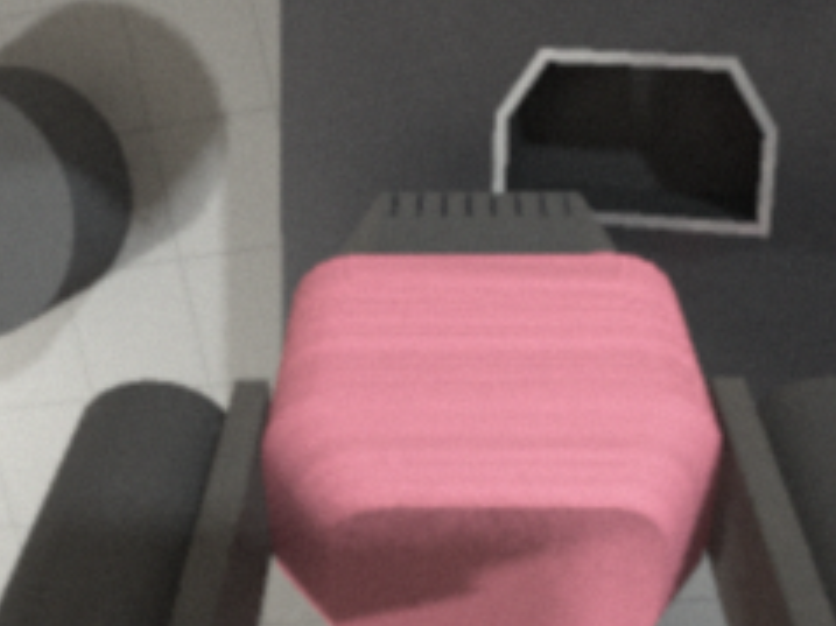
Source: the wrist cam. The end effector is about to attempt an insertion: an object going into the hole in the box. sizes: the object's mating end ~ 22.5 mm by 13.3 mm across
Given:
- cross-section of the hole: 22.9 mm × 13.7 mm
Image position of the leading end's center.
(479, 260)
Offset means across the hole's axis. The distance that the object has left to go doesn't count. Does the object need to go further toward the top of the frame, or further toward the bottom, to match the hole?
Further toward the top
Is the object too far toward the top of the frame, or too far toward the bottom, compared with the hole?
Too far toward the bottom
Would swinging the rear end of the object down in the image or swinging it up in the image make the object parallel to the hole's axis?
Up
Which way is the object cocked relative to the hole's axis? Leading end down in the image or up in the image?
Up
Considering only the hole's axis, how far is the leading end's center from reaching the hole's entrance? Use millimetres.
Can't tell exactly when looking along the axis: probably 5 to 16 mm. A side view would settle it.
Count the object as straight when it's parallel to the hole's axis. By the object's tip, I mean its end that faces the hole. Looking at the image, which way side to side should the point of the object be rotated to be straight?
Right
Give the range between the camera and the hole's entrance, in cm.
9.7 cm
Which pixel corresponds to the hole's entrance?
(632, 140)
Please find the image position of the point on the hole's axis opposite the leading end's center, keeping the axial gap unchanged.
(625, 164)
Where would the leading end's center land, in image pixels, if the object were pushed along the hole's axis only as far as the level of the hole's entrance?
(500, 227)
